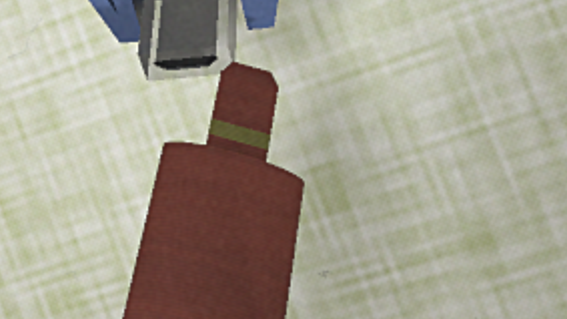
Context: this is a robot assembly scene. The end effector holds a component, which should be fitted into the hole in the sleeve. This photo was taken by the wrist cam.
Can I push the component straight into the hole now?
Not yet. Tilt the component's rear end 7° right and 6° towards the camera, pivoting on its tip. Turn it 24° counterclockwise, as seen from its rear end. Move the component 9 mm left. Then slide it straight in.
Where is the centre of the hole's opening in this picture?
(186, 63)
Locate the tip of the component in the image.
(251, 68)
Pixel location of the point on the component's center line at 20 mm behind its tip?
(229, 187)
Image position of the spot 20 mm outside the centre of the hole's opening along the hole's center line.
(178, 174)
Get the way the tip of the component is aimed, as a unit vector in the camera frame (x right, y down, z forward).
[0.26, -0.74, 0.62]
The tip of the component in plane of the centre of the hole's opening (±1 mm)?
Yes
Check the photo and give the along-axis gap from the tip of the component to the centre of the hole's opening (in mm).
0
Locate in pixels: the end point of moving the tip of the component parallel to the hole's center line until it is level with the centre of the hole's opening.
(251, 65)
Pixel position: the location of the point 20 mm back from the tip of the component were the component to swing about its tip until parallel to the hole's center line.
(249, 180)
